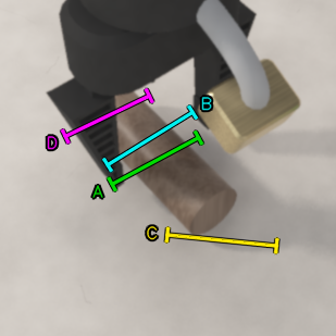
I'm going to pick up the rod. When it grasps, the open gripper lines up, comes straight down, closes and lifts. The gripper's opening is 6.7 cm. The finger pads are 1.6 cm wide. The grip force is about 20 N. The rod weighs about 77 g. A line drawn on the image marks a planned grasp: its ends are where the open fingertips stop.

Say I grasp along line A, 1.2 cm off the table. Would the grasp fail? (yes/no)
no
